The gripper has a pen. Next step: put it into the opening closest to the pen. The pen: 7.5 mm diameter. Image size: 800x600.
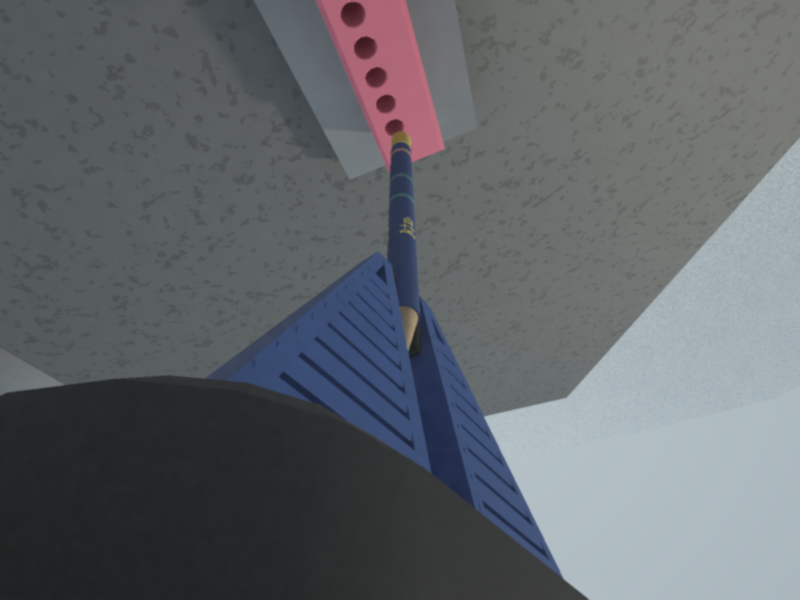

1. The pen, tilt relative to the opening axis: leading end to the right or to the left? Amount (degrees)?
7° right
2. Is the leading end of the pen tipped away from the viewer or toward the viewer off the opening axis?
Away
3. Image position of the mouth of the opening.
(385,104)
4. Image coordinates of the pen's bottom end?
(400,140)
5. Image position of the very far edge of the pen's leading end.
(402,146)
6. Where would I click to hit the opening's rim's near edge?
(382,95)
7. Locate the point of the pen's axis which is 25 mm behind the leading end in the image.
(401,166)
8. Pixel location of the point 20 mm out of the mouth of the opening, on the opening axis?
(397,135)
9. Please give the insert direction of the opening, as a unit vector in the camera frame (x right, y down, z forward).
[-0.23, -0.82, 0.53]
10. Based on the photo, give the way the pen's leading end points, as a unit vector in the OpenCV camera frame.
[0.01, -0.62, 0.79]
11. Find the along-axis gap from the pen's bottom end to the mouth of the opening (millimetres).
22.4
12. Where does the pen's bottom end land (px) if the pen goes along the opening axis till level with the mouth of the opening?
(387,105)
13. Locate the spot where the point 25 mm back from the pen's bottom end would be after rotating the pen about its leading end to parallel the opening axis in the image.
(417,185)
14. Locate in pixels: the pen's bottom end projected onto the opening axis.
(398,139)
